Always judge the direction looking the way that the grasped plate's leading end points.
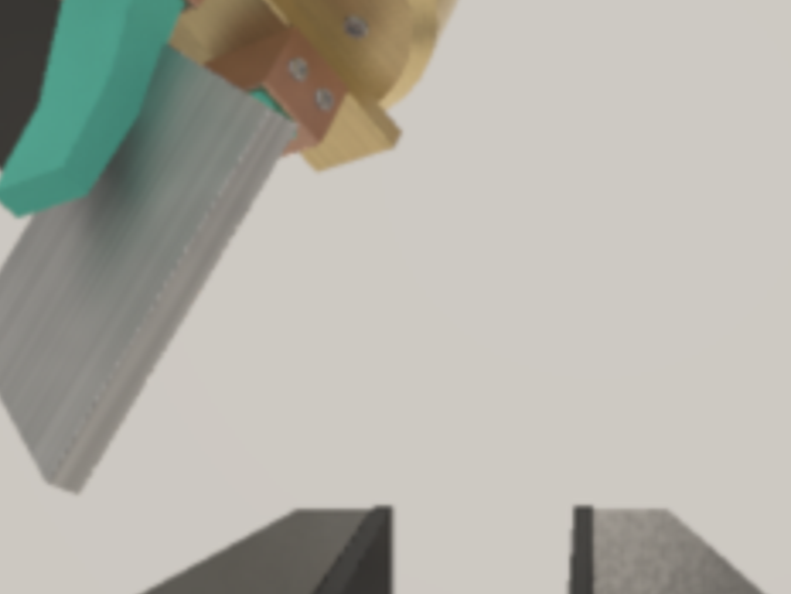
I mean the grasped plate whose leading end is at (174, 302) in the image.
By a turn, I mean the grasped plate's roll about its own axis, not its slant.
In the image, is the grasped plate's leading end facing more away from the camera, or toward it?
Toward
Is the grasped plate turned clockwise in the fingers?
Yes
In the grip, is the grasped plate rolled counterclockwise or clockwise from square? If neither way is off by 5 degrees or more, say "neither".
Clockwise
